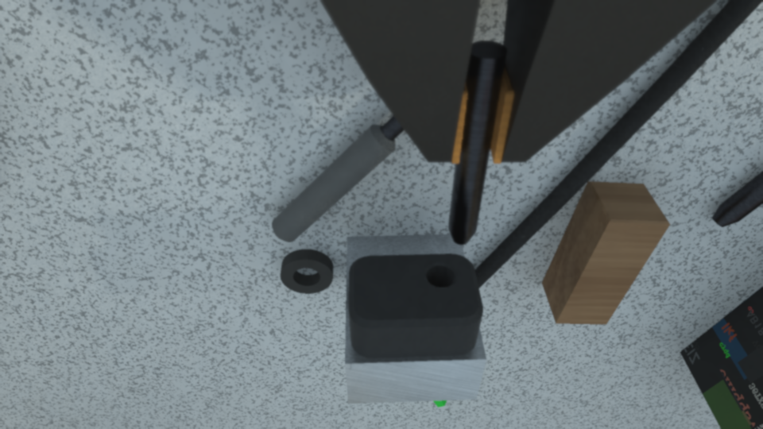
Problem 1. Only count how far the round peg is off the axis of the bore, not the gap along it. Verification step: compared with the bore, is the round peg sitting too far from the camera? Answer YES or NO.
YES

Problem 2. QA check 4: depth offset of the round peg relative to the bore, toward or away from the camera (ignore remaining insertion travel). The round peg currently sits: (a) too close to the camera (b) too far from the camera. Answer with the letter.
b

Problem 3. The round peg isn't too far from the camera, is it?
Yes, it is.

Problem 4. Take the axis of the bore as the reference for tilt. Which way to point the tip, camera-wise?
Toward the camera.

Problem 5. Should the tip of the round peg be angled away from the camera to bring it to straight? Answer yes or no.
no

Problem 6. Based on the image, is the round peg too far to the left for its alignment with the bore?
No
